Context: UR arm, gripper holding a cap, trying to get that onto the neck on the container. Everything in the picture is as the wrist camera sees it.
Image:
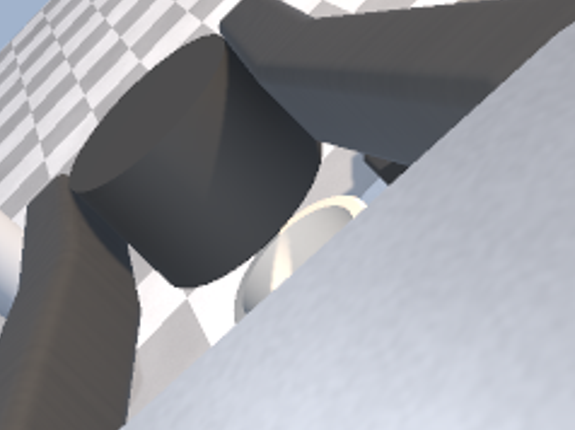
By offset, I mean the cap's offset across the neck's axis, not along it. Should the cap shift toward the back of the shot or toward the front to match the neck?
Toward the front
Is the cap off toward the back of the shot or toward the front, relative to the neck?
Toward the back
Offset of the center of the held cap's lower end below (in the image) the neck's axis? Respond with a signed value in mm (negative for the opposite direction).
0
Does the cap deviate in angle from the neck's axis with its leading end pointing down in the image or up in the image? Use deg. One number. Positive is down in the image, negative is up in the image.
+1.3
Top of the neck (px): x=297, y=262
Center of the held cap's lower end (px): x=242, y=207
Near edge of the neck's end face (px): x=327, y=291
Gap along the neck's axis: 10 mm
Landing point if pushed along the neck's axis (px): x=286, y=248
